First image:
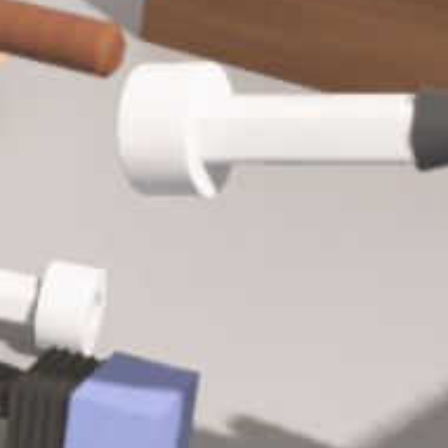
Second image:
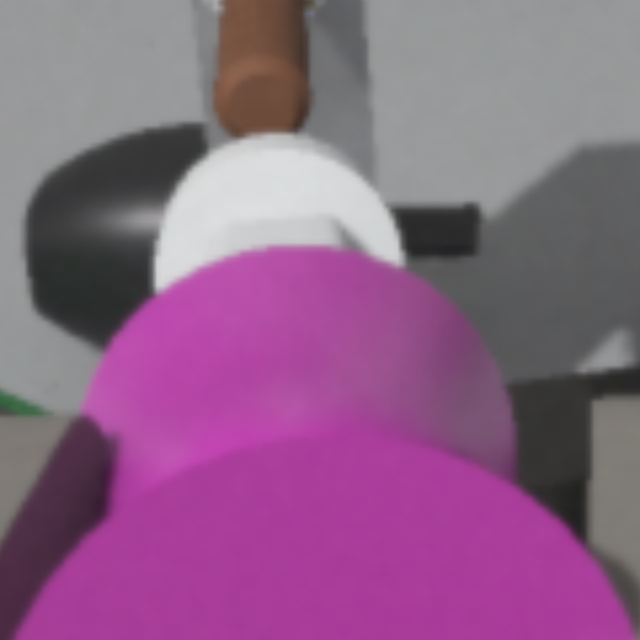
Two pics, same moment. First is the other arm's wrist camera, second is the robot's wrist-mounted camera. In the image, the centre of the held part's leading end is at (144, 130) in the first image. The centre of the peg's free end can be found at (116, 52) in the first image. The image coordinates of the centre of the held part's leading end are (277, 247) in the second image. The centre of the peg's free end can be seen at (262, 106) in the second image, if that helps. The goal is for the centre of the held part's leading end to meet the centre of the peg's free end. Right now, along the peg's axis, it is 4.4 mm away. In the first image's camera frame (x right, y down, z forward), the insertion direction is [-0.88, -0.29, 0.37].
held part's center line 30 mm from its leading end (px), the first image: (399, 129)
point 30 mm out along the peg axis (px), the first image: (366, 114)
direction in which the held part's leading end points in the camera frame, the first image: [-0.90, -0.06, 0.43]
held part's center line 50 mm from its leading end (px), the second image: (297, 447)
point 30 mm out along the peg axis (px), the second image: (259, 300)
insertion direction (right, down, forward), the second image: [-0.14, -0.35, 0.93]
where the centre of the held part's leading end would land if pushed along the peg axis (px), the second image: (277, 221)
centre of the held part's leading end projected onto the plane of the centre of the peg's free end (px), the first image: (109, 121)
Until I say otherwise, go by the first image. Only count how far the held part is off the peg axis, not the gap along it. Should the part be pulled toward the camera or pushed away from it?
pulled
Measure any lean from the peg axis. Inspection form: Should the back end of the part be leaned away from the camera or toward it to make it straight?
The back end should be leaned 2° away from the camera.
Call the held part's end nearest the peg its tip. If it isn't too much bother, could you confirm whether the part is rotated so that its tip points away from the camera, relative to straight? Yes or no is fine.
Yes
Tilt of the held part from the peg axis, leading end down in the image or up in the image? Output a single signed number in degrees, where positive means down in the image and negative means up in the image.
13
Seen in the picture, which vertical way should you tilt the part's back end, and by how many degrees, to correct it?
Down, 13°
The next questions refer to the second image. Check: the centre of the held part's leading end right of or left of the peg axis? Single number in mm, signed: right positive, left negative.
1.0
